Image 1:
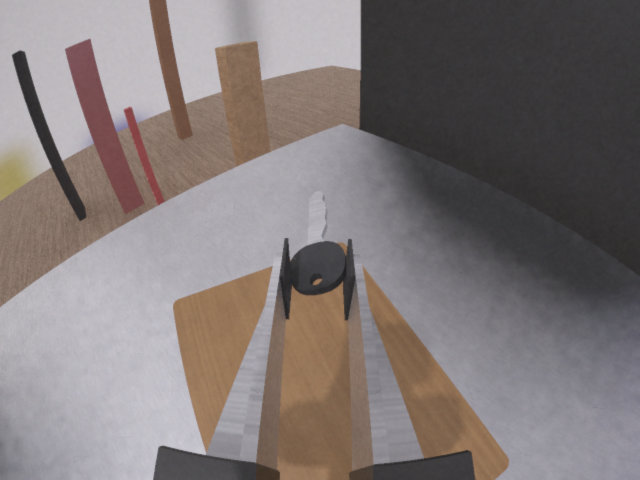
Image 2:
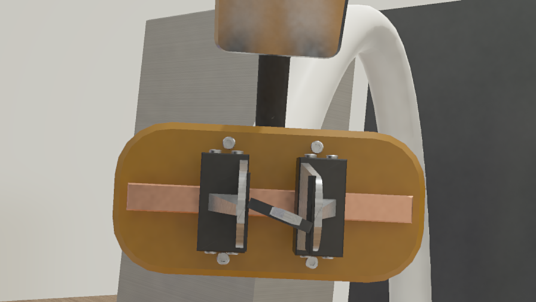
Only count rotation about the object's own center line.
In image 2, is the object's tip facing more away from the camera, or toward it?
Toward

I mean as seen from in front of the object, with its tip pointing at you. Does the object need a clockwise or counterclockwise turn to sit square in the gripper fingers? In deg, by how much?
20° counterclockwise

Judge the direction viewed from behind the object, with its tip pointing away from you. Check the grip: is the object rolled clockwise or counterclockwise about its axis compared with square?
Counterclockwise

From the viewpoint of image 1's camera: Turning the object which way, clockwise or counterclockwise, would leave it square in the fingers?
Clockwise

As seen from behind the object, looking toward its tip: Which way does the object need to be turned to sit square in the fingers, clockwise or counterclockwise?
Clockwise
